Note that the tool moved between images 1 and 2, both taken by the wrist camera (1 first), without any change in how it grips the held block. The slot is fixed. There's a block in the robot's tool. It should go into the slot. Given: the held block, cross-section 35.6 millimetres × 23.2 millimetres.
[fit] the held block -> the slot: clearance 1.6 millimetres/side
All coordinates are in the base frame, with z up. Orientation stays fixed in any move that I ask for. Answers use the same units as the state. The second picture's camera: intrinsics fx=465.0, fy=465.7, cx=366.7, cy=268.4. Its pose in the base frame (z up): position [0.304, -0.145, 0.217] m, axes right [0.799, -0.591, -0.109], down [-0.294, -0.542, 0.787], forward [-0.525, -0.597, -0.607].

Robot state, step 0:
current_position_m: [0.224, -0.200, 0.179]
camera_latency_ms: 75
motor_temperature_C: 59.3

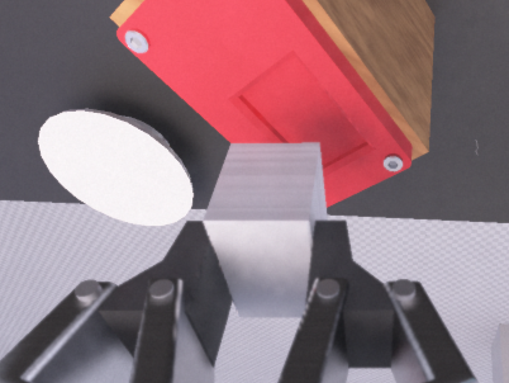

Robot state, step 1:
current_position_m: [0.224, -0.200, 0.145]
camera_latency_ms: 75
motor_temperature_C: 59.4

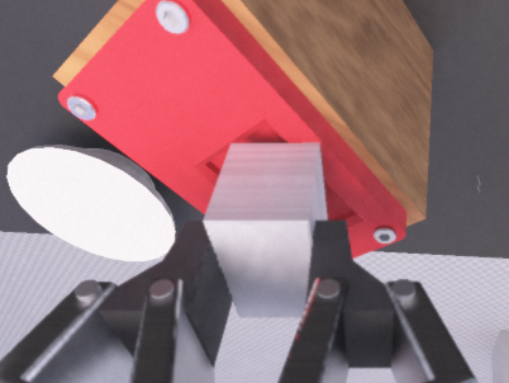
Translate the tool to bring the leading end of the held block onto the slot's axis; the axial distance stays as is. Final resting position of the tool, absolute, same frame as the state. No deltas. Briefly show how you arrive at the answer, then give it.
Now at [0.224, -0.200, 0.145]
Move by [-0.003, -0.001, 0.000]
x: 0.224 - 0.003 = 0.221
y: -0.200 - 0.001 = -0.201
z: 0.145 + 0.000 = 0.145
=> [0.221, -0.201, 0.145]
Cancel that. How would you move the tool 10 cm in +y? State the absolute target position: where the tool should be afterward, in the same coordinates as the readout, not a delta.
[0.224, -0.100, 0.145]
